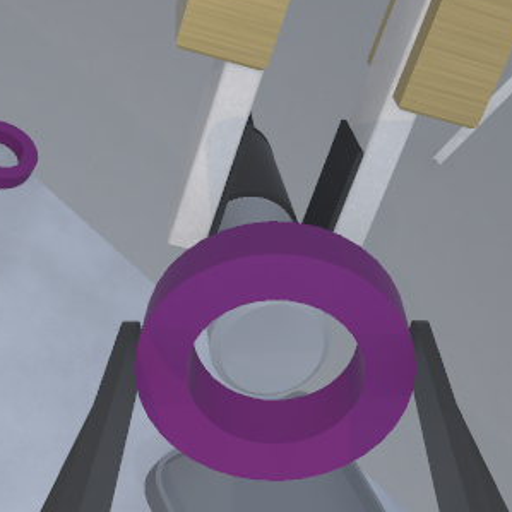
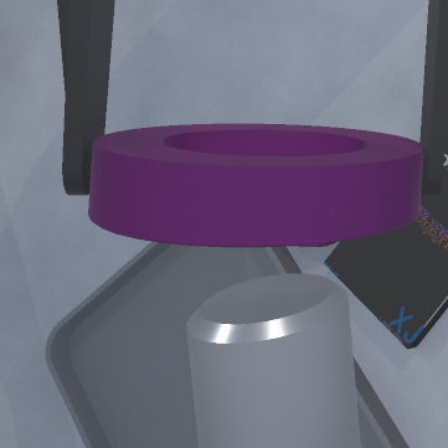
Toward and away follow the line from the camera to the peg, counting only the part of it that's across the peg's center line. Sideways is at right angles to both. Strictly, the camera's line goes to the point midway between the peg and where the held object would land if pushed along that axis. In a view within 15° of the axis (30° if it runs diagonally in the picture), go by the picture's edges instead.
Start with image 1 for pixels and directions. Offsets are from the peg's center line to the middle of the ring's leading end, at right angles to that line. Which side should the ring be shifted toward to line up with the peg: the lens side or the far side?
the far side
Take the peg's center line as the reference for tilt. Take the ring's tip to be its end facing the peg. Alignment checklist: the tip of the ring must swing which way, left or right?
left
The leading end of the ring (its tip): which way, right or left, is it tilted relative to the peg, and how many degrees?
Right, 9°
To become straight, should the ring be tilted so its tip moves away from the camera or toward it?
It should be tilted so its tip moves away from the camera.
